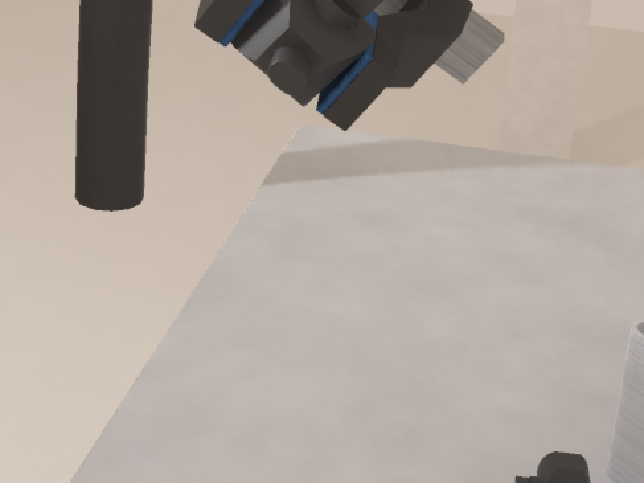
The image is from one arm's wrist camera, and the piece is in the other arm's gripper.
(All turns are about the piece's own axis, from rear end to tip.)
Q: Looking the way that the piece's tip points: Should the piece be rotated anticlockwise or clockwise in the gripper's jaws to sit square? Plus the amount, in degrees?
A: Clockwise, 5.4 deg

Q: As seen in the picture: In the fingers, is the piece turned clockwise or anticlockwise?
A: Clockwise

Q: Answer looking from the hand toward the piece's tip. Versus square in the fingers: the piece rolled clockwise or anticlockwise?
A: Anticlockwise

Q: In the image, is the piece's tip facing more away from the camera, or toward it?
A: Toward
